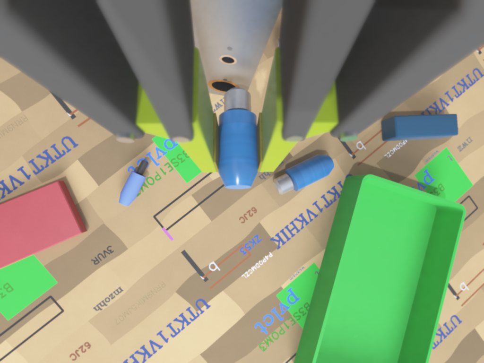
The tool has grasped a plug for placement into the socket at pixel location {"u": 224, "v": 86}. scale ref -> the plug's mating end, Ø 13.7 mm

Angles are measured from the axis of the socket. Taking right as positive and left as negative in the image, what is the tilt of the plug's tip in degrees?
-7°
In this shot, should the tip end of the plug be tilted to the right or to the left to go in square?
It should be tilted to the right.
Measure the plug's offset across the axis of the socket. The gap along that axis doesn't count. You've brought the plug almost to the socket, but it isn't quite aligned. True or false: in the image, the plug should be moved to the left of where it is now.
True
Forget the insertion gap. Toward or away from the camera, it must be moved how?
Away from the camera
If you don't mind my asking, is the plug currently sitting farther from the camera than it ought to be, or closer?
closer
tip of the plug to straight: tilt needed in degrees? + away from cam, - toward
-9°
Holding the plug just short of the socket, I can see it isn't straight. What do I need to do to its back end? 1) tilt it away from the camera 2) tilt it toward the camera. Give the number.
1
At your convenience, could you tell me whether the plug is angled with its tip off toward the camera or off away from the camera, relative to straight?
Away
